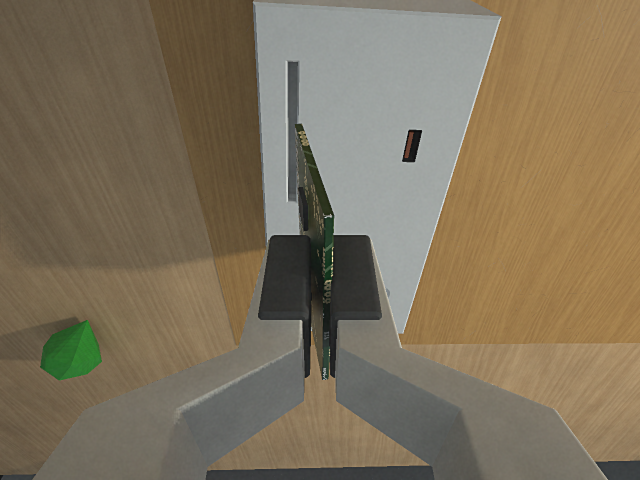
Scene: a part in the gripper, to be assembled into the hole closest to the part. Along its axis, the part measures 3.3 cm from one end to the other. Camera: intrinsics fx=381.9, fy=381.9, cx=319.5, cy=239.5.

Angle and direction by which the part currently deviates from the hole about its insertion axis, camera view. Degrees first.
3° counterclockwise
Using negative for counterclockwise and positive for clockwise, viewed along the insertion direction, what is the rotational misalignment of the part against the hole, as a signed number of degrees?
-3°
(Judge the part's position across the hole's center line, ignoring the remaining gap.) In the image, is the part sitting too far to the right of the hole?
Yes
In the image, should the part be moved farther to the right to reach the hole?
No
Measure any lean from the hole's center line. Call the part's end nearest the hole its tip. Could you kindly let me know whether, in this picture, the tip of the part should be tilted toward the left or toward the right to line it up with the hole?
The tip should be tilted toward the right.
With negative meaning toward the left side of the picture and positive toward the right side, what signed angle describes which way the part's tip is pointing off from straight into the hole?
-11°
